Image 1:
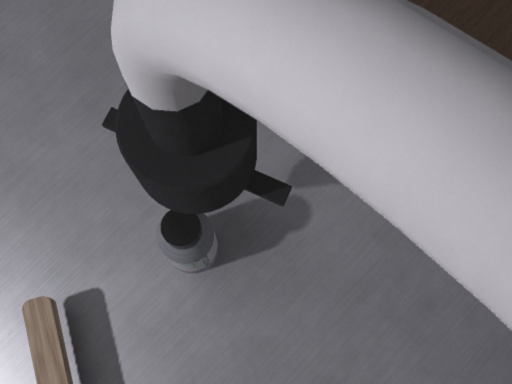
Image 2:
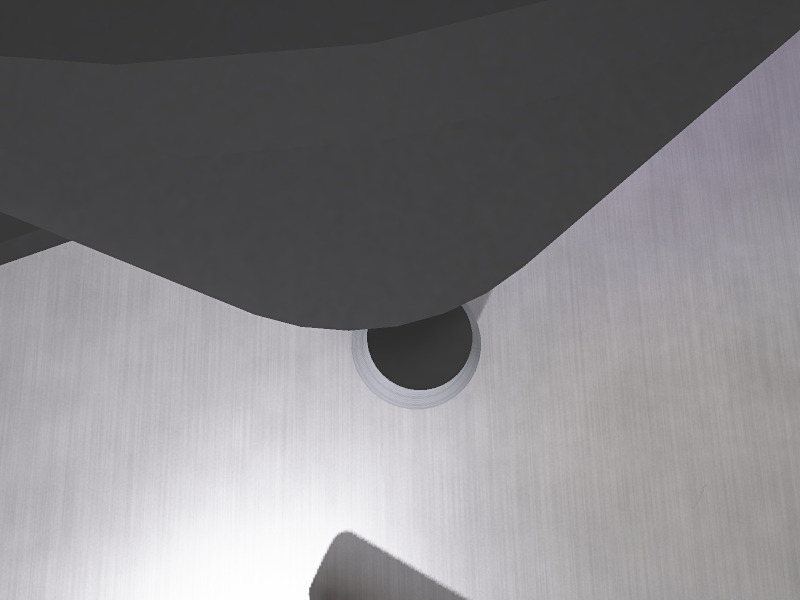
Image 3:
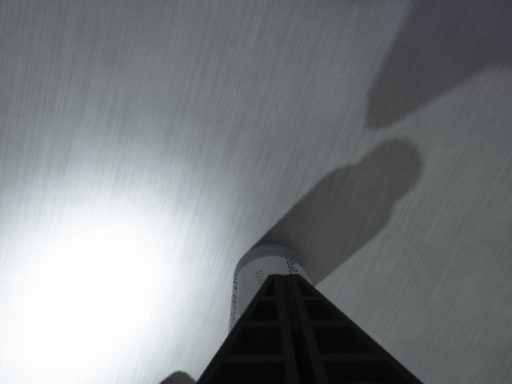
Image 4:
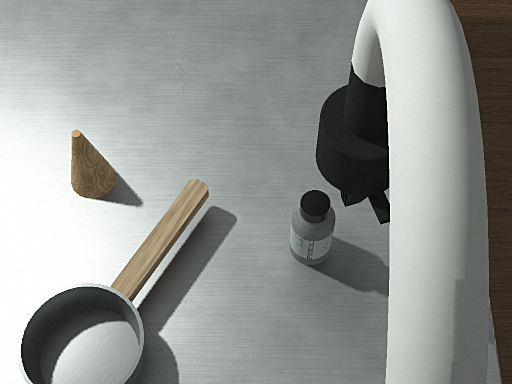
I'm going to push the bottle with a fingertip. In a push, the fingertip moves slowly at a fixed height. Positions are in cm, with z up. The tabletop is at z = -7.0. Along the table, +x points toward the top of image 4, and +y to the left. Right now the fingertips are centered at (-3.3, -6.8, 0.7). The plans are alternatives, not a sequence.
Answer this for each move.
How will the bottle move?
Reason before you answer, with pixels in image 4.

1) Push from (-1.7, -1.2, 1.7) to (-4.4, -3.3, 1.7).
Center of mass: (312, 228)
Path: (291, 180) to (315, 206)
The push is 8.7 cm up, and the edge of the base is 2.1 cm past the center of mass.
Tipping takes table friction over about 0.2, and most tables have more.
Answer: It starts to tip over.

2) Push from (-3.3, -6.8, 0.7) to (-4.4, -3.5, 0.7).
Center of mass: (312, 228)
Path: (350, 200) to (316, 210)
The push is 7.7 cm up, and the edge of the base is 2.1 cm past the center of mass.
Tipping takes table friction over about 0.3, and most tables have more.
Answer: It starts to tip over.
